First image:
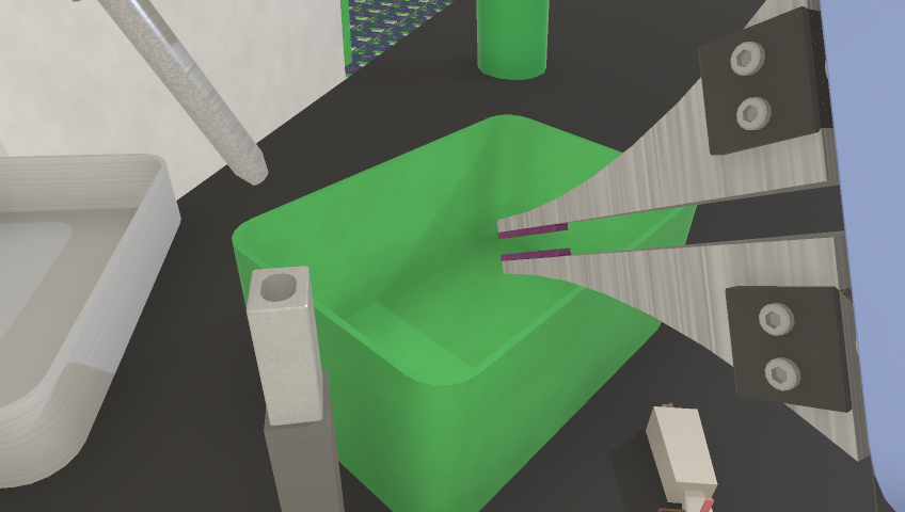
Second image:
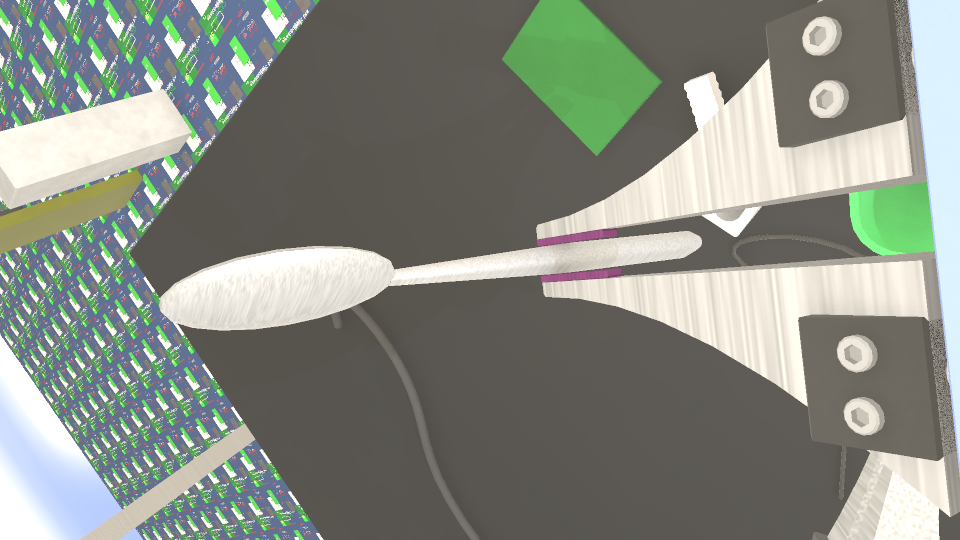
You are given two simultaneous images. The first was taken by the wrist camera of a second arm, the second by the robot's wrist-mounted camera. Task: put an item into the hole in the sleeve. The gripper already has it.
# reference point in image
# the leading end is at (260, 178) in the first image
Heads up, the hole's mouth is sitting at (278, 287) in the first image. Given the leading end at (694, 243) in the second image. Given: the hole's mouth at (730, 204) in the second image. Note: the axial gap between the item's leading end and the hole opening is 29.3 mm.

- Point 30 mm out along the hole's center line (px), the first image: (260, 175)
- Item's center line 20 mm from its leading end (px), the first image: (198, 97)
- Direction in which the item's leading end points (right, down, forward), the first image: [0.42, 0.70, 0.58]
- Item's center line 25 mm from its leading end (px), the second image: (623, 251)
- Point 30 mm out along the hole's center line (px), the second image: (693, 245)
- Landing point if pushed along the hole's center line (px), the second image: (730, 204)
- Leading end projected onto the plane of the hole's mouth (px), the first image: (278, 286)

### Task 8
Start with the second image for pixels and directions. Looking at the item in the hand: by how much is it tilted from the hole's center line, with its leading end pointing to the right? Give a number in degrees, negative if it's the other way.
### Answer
24

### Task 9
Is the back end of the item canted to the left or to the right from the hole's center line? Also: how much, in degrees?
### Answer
Left, 24°

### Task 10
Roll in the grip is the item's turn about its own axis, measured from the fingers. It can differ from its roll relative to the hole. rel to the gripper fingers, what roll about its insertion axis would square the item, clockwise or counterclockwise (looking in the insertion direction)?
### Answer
clockwise

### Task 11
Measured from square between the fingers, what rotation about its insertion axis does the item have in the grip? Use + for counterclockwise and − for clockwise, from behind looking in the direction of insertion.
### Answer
27°

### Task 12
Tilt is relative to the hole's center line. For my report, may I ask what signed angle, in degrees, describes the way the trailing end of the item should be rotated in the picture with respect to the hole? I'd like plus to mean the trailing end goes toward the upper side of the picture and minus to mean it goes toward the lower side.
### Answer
-10°

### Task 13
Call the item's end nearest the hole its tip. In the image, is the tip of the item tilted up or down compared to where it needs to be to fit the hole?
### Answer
down

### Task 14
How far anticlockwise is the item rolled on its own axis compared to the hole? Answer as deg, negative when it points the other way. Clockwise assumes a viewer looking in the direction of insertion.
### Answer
-15

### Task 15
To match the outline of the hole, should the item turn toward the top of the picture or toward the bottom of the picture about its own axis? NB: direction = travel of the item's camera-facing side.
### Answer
Up
